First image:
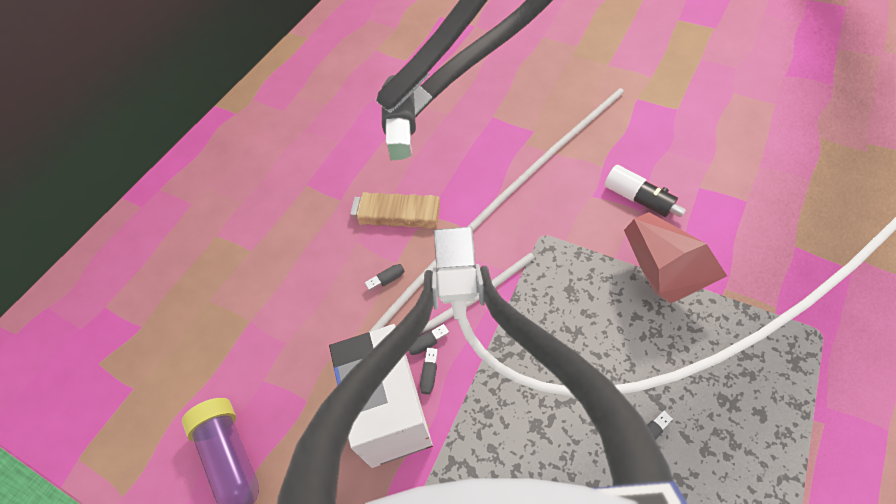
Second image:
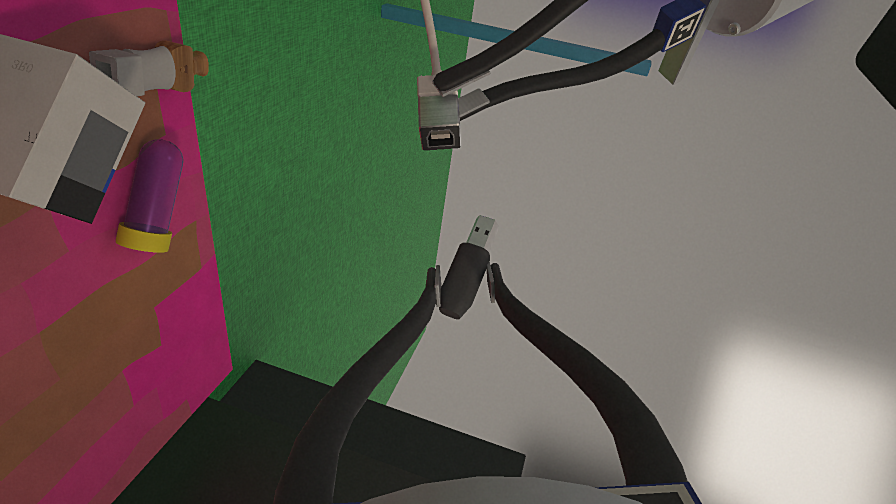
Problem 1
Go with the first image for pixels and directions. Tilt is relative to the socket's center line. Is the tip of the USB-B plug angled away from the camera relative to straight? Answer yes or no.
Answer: no
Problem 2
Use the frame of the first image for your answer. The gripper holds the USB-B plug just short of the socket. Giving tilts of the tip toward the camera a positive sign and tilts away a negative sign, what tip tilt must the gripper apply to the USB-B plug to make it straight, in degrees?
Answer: -25°
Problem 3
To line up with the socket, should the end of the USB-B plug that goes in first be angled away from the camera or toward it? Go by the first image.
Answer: away
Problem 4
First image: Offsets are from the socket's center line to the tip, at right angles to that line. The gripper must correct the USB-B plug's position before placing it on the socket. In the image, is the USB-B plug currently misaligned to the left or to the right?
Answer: To the left
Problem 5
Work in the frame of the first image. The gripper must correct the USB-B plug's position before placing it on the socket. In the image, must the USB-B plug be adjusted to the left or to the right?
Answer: To the right
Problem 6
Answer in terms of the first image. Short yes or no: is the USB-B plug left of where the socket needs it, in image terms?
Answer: Yes
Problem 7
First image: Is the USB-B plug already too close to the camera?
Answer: Yes
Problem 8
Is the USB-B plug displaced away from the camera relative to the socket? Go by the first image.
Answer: No
